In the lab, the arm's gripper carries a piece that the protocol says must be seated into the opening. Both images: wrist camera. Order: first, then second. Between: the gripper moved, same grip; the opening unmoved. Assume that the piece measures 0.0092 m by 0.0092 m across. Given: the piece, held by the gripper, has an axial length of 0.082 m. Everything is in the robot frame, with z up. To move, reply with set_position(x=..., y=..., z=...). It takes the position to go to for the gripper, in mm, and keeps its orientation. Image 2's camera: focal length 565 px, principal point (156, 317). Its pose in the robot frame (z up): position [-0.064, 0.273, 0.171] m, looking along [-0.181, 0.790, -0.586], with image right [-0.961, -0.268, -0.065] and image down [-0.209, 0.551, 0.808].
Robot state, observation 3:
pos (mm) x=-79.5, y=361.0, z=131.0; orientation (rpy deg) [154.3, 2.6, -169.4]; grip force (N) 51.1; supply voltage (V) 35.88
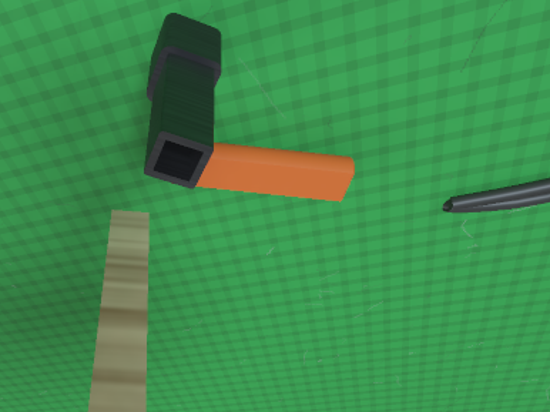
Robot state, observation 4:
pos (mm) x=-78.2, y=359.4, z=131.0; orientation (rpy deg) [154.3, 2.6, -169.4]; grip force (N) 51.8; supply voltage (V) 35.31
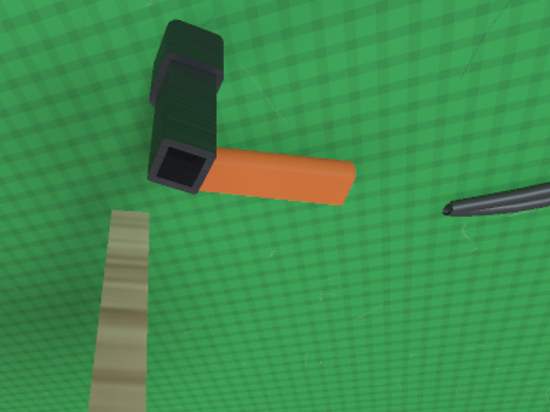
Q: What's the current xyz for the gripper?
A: x=-78.2, y=359.4, z=131.0
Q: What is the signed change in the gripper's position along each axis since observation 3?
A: x=1.3, y=-1.6, z=0.0
